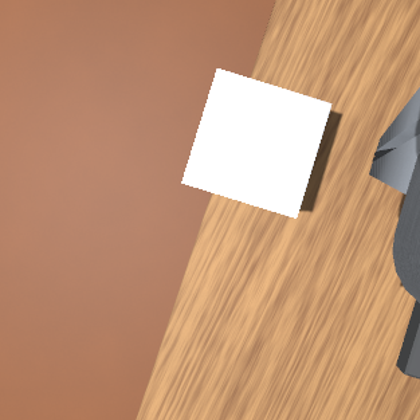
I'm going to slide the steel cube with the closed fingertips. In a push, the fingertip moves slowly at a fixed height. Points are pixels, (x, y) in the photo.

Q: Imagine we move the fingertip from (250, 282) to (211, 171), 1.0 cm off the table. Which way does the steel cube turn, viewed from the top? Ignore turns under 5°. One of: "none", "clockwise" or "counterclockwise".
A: clockwise
